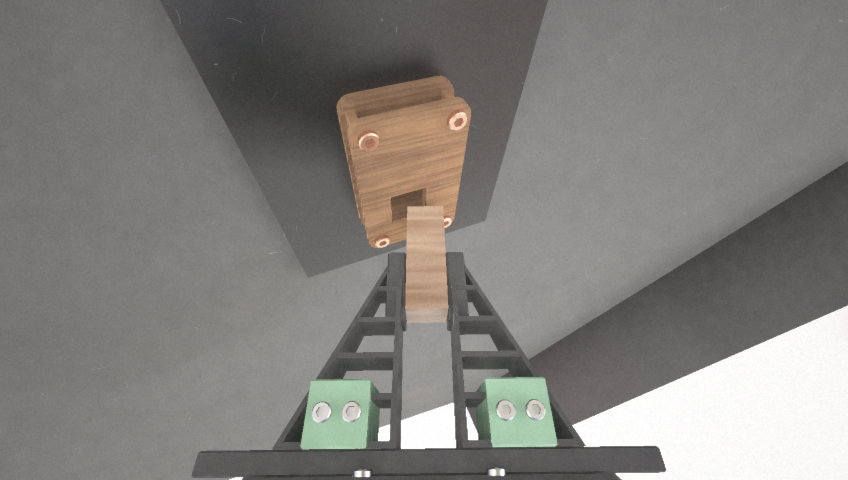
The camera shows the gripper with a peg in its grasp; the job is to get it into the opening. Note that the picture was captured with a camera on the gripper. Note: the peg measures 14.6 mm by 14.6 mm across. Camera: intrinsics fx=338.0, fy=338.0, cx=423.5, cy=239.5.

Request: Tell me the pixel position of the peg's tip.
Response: [425, 216]
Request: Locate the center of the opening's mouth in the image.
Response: [409, 205]
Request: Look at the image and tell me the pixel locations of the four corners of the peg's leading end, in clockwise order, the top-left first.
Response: [407, 206], [443, 206], [441, 226], [408, 226]
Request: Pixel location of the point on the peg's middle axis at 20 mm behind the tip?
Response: [425, 257]
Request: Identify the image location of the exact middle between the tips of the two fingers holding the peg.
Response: [425, 259]
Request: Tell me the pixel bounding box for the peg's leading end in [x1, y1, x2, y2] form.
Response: [407, 206, 443, 226]
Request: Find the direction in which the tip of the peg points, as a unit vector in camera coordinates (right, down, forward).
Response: [-0.01, -0.84, 0.54]
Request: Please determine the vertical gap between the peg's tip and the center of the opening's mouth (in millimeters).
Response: 3.2
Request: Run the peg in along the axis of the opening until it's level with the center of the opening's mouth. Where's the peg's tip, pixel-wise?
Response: [422, 211]
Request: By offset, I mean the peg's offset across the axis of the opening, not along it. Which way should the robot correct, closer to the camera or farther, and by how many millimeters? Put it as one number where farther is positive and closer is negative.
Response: -8.1 mm
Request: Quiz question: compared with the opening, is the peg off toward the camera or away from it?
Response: Away from it
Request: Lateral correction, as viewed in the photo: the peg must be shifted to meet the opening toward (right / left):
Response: Left
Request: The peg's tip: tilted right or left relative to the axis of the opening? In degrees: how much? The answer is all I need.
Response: 21° right
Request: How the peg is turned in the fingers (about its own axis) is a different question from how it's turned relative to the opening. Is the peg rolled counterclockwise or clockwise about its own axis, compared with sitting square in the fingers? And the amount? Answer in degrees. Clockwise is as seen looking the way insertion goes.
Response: 0°
